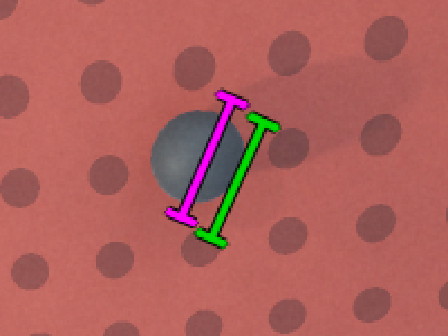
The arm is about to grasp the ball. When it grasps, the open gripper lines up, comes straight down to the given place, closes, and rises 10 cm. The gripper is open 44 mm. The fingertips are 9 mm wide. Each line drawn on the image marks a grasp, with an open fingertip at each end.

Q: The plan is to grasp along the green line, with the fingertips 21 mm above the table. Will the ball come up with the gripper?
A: No.
